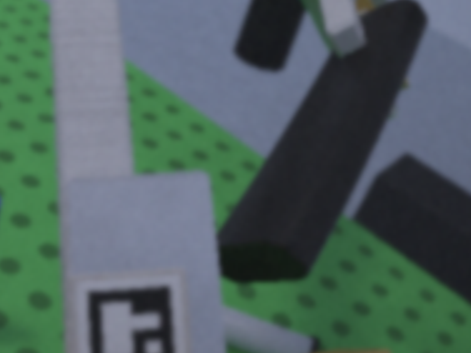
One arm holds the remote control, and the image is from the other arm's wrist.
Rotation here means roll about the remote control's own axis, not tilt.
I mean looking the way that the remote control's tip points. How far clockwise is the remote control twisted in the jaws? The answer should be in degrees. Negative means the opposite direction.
+12.8

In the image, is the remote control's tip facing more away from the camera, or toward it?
Toward
